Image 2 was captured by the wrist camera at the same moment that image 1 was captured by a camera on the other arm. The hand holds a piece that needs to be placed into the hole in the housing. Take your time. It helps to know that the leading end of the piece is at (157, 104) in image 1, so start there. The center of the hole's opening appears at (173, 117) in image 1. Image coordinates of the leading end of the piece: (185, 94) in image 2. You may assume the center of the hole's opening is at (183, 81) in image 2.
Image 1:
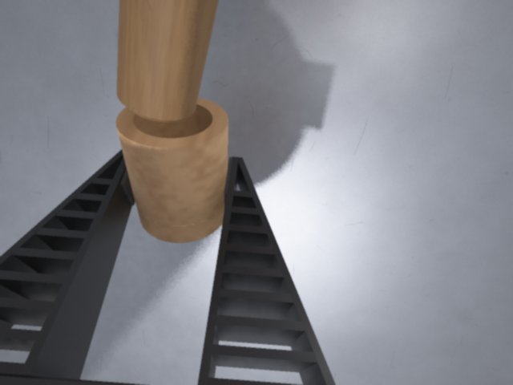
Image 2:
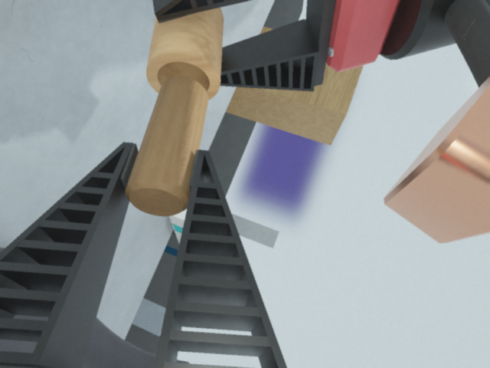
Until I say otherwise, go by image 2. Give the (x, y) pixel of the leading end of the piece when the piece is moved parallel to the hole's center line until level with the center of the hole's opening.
(185, 88)

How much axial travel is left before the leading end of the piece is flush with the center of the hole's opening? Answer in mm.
3.6 mm

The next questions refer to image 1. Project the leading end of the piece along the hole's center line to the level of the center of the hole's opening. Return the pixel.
(158, 115)

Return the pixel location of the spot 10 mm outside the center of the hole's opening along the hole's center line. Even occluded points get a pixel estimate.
(170, 86)

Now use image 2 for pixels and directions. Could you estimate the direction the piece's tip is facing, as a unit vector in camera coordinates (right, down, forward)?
[0.05, -0.82, 0.57]

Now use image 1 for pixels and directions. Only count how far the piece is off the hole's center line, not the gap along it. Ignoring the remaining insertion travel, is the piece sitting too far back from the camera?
Yes.

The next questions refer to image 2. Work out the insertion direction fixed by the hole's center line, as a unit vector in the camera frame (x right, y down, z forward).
[0.02, -0.93, 0.36]

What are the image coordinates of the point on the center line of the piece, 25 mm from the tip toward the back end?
(175, 131)

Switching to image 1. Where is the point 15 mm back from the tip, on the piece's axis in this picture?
(163, 55)

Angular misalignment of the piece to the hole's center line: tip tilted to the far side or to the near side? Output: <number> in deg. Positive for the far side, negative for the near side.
4

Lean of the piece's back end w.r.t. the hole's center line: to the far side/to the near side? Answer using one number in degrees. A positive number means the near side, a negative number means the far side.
4

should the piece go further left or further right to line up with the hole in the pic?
further right

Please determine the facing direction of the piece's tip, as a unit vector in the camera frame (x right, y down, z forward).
[-0.32, 0.70, 0.64]

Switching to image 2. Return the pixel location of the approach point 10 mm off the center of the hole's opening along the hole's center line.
(181, 99)

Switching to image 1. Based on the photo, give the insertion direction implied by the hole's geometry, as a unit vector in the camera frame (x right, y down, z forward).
[-0.08, 0.74, 0.67]

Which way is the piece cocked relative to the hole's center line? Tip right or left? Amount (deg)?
13° left

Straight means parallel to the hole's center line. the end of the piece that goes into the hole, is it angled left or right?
left

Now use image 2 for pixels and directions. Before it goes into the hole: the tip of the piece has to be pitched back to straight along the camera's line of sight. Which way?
Toward the lens

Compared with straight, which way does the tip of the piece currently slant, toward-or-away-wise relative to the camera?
Away from the camera

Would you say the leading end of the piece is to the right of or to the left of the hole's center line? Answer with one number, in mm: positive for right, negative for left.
1.2
